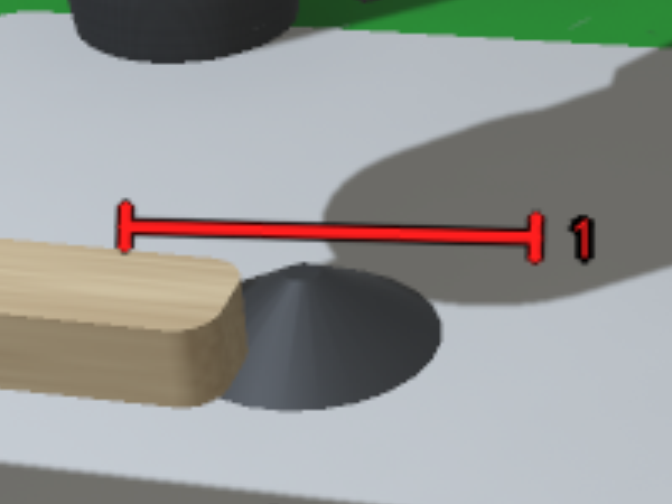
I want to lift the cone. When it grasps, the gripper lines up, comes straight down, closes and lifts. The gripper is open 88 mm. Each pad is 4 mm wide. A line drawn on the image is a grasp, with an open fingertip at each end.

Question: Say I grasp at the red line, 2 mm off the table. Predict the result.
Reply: The fingers miss it, and close on air.
